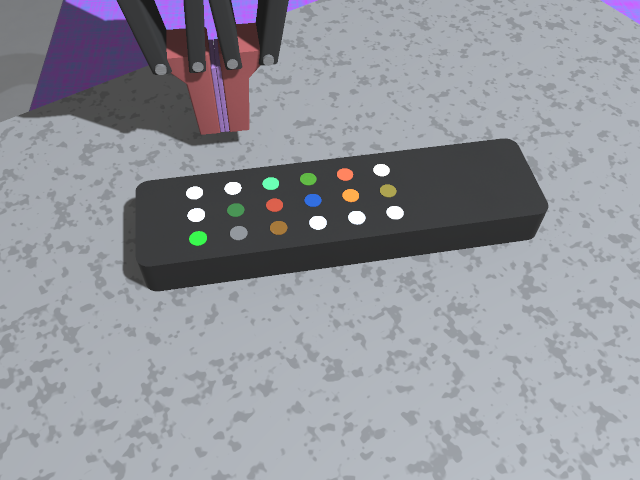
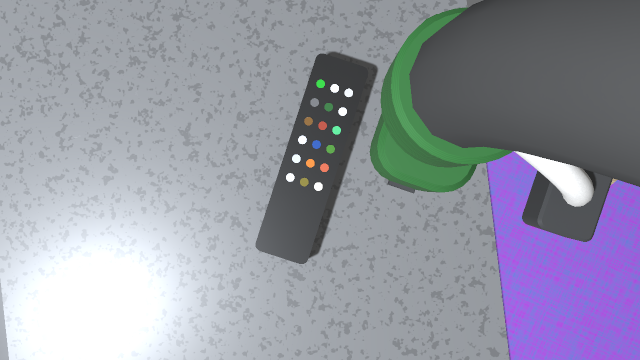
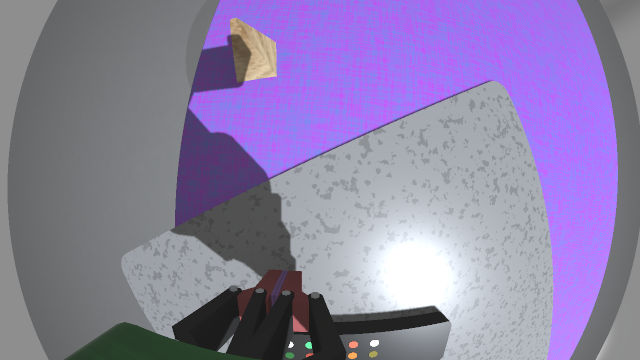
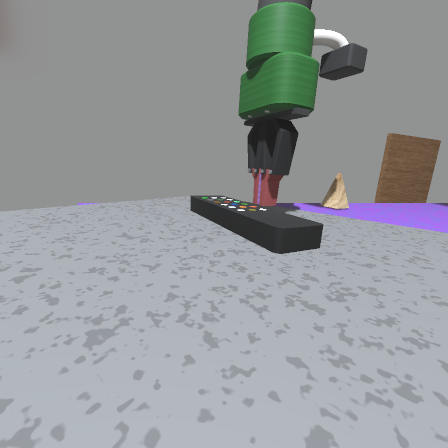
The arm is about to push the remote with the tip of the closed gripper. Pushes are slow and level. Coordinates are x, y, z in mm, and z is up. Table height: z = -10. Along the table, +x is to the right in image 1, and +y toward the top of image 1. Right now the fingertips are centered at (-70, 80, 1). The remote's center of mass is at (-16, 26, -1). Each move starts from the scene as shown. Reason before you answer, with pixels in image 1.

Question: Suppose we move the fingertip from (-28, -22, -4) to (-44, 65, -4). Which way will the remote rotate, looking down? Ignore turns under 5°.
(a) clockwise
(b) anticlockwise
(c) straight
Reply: Center of mass: (340, 210)
Path: (310, 310) to (279, 150)
Looking along the push, its line passes 21 mm left of the center of mass.
Pushing on the left turns it clockwise.
Answer: a

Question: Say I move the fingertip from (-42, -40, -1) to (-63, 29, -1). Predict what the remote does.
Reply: Center of mass: (340, 210)
Path: (272, 350) to (230, 204)
Looking along the push, its line passes 44 mm left of the center of mass.
Pushing on the left turns it clockwise.
Answer: It slides, and turns clockwise by about 25° (seen from above).

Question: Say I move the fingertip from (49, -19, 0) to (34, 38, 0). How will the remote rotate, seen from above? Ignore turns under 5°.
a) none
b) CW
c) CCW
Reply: Center of mass: (340, 210)
Path: (512, 301) to (452, 188)
Looking along the push, its line passes 51 mm right of the center of mass.
Pushing on the right turns it counterclockwise.
Answer: c
